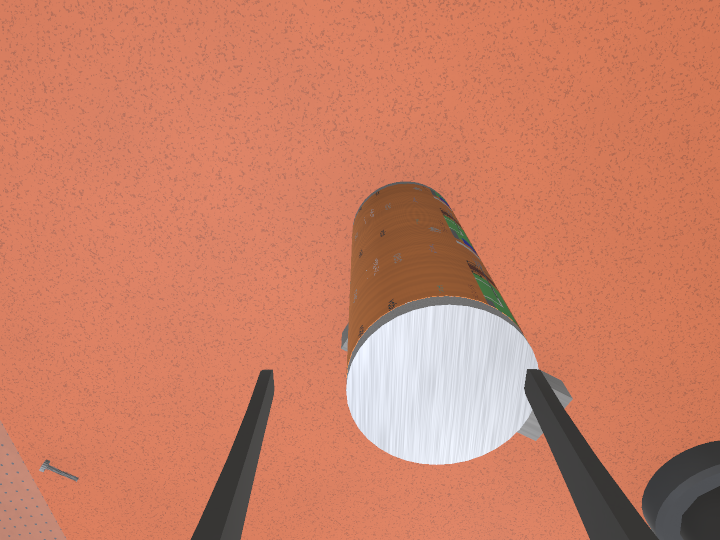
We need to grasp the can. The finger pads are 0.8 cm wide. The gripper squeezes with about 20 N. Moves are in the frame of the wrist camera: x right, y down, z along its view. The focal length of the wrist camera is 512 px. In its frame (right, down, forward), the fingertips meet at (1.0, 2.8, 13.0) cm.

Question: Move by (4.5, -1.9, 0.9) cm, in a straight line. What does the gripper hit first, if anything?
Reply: The can
